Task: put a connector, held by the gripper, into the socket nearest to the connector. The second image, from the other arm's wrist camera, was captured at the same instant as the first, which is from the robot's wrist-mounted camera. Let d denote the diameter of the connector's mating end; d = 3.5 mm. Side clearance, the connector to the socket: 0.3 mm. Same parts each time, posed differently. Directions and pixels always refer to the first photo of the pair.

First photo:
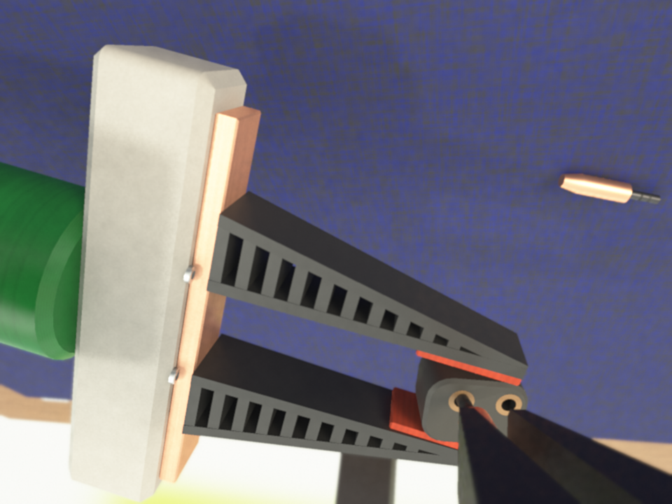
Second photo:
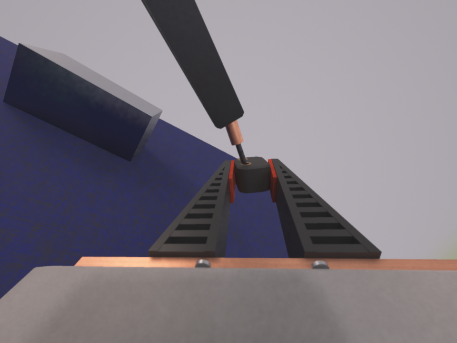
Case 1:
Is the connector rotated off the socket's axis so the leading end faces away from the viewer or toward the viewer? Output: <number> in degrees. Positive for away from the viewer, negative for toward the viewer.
+14
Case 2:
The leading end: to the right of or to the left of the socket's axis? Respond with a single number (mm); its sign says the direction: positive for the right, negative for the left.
+0.3
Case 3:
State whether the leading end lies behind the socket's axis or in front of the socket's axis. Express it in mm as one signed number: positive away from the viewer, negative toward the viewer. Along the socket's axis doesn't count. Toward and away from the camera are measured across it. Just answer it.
-1.0

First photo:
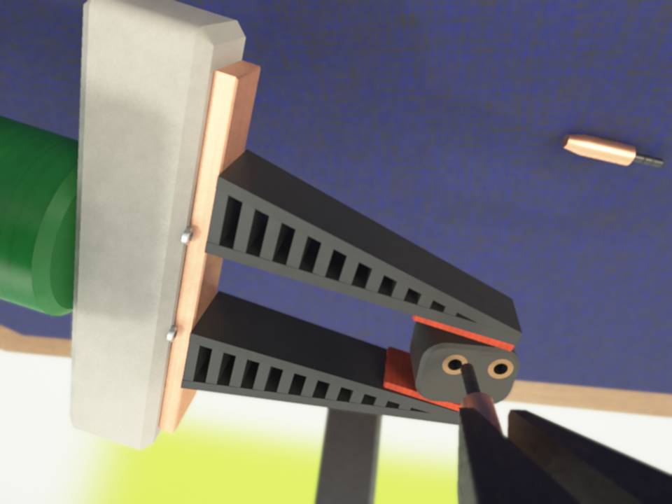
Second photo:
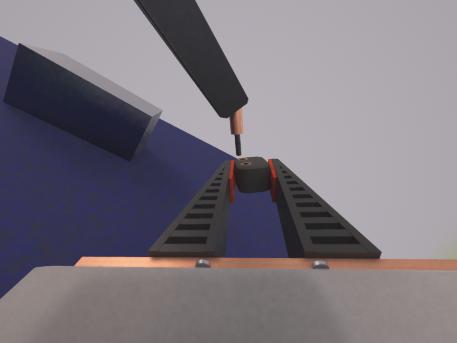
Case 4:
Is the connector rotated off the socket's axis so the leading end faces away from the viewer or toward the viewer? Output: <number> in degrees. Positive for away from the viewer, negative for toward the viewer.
+2
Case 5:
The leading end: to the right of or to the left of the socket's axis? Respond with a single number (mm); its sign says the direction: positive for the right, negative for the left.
+2.8
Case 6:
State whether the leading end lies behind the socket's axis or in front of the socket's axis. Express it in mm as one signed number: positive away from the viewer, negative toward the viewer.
-3.3

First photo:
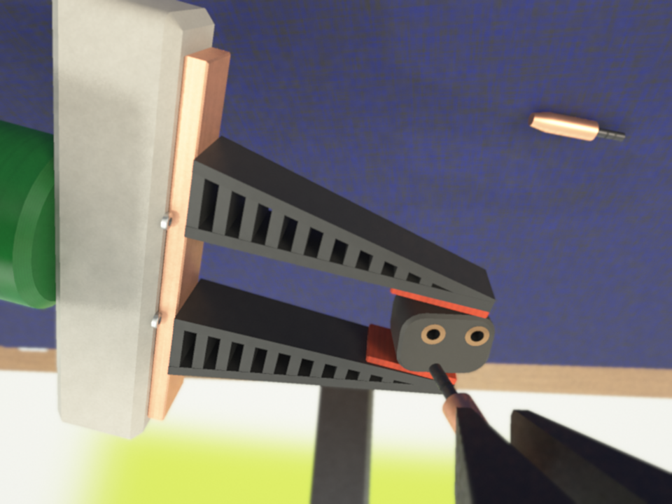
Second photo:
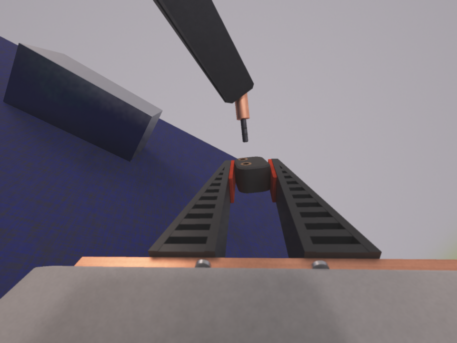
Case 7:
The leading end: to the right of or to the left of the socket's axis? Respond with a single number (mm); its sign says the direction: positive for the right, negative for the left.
-2.5
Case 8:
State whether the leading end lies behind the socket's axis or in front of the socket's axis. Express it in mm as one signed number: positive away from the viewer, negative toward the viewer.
-1.1
